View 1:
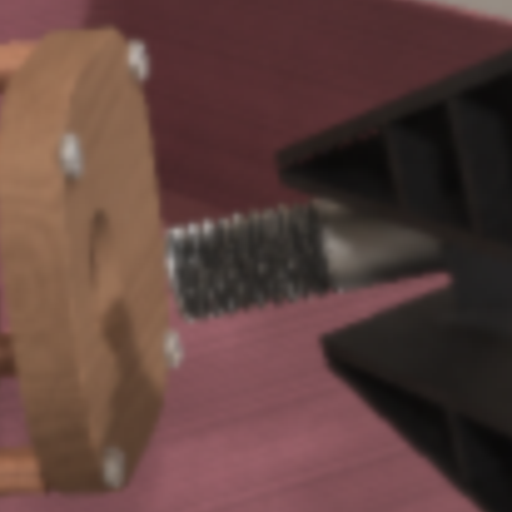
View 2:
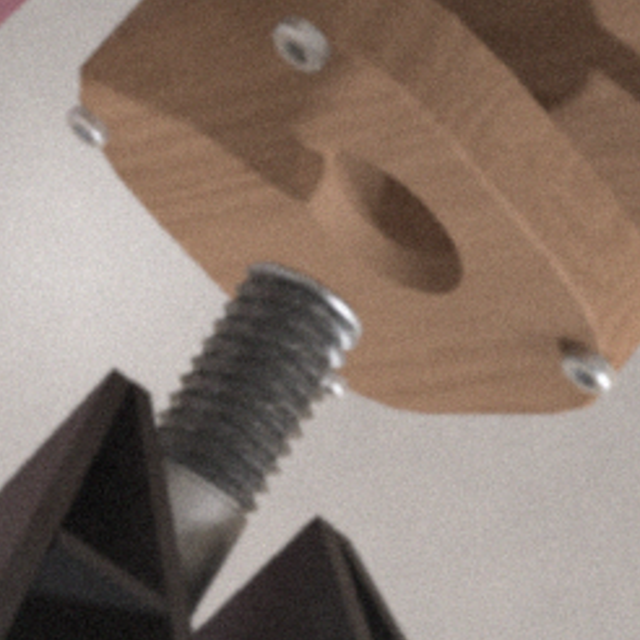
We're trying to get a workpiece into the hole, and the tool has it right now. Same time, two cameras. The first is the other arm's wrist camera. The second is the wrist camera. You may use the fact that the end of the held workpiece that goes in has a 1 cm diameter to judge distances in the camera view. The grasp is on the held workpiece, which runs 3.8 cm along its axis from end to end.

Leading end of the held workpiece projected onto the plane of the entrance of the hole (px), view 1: [108, 280]
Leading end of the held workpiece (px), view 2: [306, 297]
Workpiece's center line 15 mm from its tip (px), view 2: [204, 467]
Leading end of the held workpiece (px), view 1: [178, 277]
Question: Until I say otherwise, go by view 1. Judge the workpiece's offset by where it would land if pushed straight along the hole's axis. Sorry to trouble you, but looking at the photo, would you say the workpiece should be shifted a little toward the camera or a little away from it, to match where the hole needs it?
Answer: toward
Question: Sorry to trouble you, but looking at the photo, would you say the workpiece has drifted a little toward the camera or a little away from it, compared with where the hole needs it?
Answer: away
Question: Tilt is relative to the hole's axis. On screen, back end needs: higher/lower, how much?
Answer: Lower, 9°
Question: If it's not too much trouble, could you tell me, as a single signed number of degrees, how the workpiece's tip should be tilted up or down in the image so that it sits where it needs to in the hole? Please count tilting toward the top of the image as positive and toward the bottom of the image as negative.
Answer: +9°
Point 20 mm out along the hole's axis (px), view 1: [294, 278]
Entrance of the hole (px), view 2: [377, 222]
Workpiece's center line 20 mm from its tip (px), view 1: [362, 239]
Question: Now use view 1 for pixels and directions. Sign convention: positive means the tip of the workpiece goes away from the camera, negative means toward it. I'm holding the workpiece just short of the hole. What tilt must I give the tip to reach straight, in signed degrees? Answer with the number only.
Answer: -3
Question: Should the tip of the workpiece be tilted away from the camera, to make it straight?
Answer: No
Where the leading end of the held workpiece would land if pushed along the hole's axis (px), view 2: [367, 226]
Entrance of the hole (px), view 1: [106, 286]
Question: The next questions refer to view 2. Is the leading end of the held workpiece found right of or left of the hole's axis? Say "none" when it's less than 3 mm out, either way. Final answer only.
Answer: none
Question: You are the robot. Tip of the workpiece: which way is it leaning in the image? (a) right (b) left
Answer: b
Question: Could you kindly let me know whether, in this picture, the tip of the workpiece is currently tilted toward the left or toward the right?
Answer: The tip is tilted toward the left.
